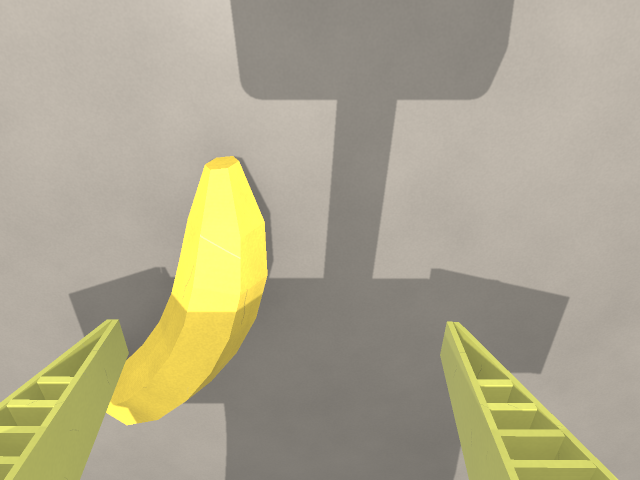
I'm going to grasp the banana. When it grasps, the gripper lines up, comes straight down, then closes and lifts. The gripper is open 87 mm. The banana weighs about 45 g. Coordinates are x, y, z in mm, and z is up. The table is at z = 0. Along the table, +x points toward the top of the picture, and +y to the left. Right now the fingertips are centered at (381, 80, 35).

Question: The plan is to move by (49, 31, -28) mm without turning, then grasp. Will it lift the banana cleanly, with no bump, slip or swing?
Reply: No.

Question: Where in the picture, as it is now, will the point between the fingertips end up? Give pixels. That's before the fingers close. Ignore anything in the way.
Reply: (165, 129)

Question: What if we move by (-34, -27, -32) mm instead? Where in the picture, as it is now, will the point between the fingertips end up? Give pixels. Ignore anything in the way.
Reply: (366, 342)

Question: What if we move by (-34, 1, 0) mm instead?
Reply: (284, 418)
